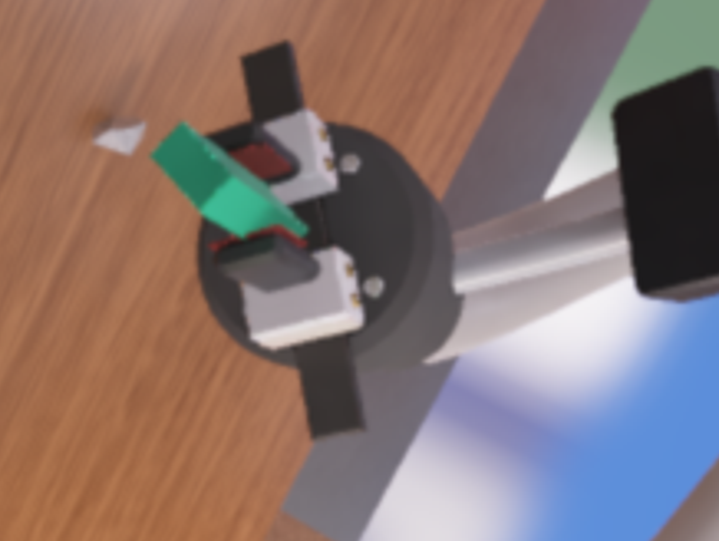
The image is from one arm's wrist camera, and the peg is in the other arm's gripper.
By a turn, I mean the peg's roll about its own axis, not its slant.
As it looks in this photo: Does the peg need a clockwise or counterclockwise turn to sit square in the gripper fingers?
Clockwise
